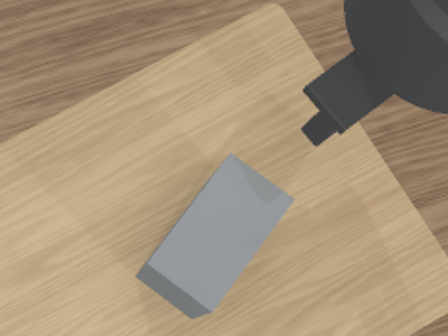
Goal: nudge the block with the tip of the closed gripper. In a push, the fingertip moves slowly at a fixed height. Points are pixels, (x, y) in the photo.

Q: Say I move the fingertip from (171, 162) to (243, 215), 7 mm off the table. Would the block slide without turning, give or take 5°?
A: No.
